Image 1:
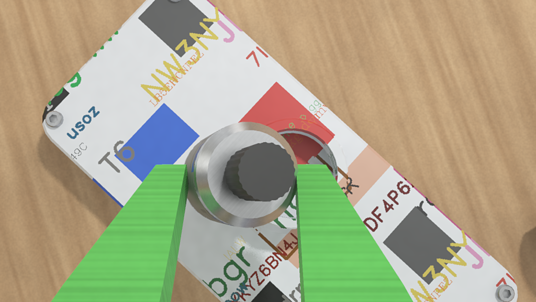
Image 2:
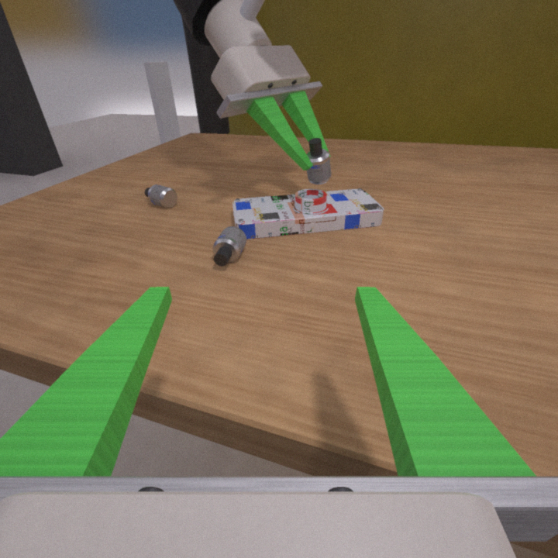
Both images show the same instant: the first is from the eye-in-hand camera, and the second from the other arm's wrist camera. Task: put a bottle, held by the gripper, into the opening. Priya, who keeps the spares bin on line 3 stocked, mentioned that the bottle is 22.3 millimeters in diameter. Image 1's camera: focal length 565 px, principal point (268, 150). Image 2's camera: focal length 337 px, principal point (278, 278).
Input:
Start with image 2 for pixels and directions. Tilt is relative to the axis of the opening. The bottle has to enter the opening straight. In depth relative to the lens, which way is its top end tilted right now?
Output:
Toward the lens
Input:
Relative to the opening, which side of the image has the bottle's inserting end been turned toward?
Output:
Right
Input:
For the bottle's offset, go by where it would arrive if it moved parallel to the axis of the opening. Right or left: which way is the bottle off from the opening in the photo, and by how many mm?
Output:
Right, 8.0 mm
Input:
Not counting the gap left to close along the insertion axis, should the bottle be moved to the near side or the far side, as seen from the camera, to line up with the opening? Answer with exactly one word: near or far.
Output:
near
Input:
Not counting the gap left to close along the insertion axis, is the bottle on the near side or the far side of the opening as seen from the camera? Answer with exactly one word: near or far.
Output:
far
